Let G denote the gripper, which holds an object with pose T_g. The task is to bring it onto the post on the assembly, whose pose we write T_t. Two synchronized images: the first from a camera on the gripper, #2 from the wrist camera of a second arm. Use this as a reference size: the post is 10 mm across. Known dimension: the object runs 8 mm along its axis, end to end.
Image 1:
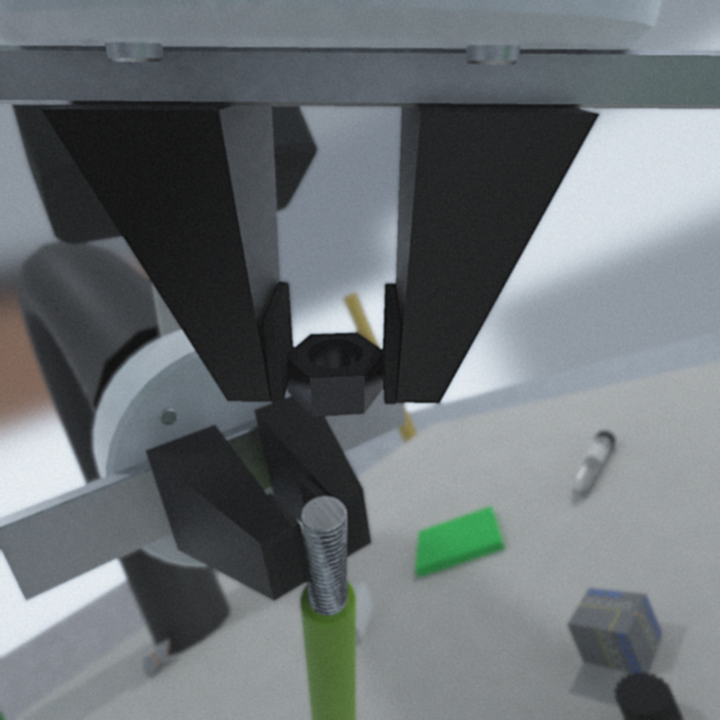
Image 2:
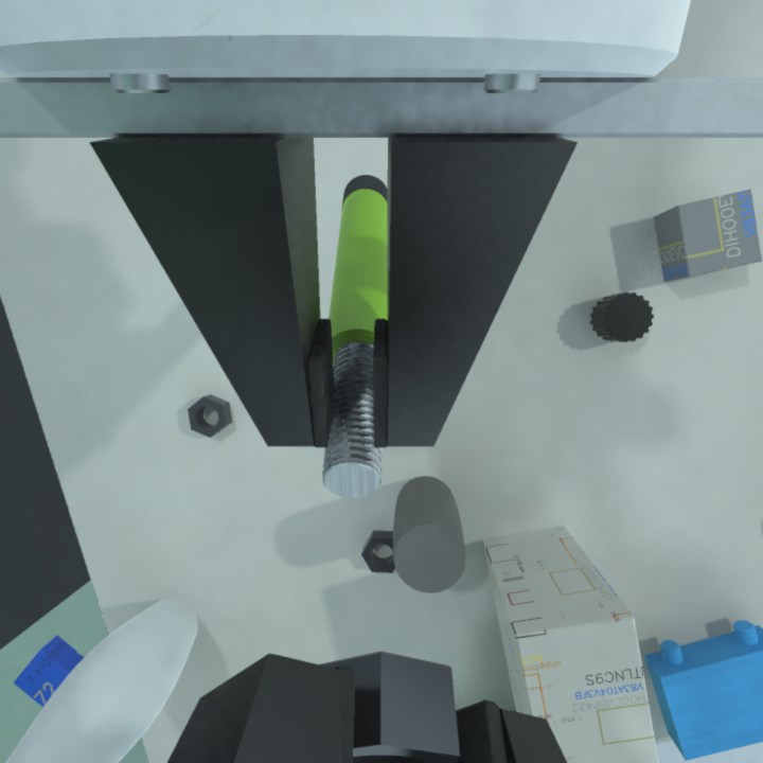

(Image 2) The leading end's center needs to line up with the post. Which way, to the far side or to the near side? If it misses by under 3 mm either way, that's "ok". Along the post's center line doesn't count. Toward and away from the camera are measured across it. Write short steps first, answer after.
Image 2: leading end at (380, 678), post at (351, 481)
Image 1: leading end at (336, 390), post at (324, 512)
Let g be the gap along the axis, d the offset away from image 2's camera, and s the offset to the right in image 2
s ≈ 4.7 mm
In image 2 it looks 22.9 mm out along the axis: 0.81 g + 0.58 d - 0.02 s = 22.9
In image 1 it looks 22.1 mm out along the axis: 0.66 g - 0.67 d + 0.34 s = 22.1
Solving: g = 29.5 mm, d = -1.5 mm
Answer: ok
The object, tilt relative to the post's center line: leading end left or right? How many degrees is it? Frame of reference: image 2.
0 degrees
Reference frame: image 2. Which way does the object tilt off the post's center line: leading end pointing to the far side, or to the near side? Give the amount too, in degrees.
0 degrees
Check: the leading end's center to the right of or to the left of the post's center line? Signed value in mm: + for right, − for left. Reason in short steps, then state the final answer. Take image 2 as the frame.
Leading end at (380, 678), post at (351, 481)
Gap along the axis ≈ 29.5 mm
Pushed straight on, it lands at (381, 476)
Its miss has a component of 29.1 px right
Scale that way ≈ 6.15 px/mm
Offset = 29.1 / 6.15 = 4.7 mm
Answer: 4.7
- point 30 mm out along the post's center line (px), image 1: (318, 401)
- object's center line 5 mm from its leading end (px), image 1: (335, 369)
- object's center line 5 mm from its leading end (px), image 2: (380, 727)
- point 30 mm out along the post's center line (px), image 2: (341, 686)
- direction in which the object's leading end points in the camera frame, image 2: [0.00, -0.68, 0.73]
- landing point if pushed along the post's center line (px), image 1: (338, 498)
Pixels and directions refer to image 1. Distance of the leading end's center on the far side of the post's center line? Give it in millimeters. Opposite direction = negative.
3.7
